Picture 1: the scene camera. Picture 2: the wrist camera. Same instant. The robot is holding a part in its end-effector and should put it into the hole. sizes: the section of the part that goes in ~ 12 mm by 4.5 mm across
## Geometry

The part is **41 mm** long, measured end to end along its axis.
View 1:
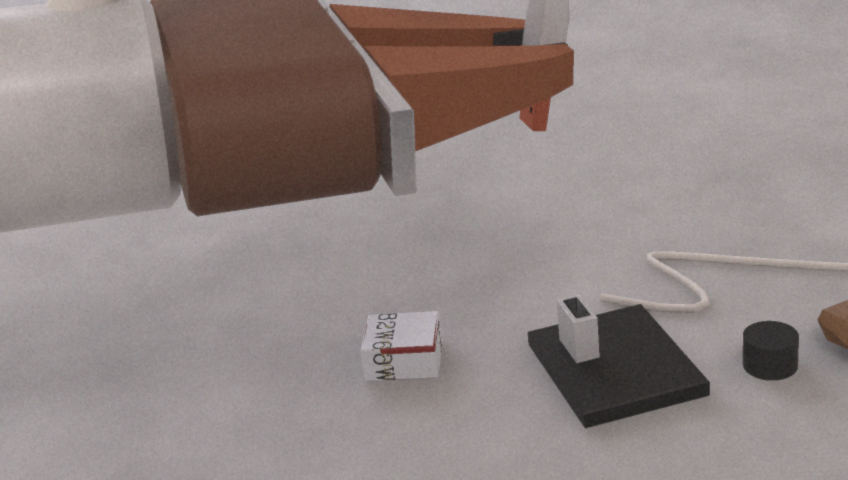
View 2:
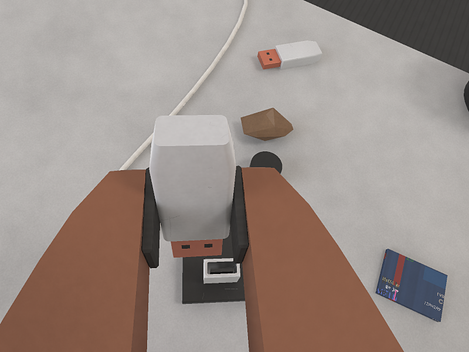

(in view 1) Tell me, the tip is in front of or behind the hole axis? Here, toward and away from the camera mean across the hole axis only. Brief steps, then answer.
Tip at [532, 125], hole at [576, 307]
Gap along the axis ≈ 61.3 mm
Pushed straight in, it lands at [546, 297]
Its miss has a component of 12.1 px away from the viewer
Scale that way ≈ 1.6 px/mm
Offset = 12.1 / 1.6 = 7.6 mm
Answer: Behind

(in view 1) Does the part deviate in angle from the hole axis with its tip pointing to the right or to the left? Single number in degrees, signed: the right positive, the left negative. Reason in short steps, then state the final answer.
Tip at [532, 125]
30 mm back along its center line: [545, 28]
If it were straight, that would be at [525, 30]
The difference has a component of 21.0 px to the right
At about 3.42 px/mm, that's 21.0 / 3.42 = 6.1 mm
Its top leans asin(6.1 / 30) = 12° that way, so its tip points to the left
Answer: -12

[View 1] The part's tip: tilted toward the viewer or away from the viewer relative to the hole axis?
Toward
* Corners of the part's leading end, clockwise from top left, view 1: [518, 118], [532, 118], [546, 131], [532, 131]
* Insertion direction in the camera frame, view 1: [0.11, 0.88, 0.46]
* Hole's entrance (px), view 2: [222, 267]
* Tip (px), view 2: [197, 248]
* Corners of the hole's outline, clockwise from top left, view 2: [207, 262], [236, 261], [237, 273], [207, 274]
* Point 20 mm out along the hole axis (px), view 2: [225, 257]
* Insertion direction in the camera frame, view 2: [-0.09, 0.44, 0.90]
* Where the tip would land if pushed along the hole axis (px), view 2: [198, 284]
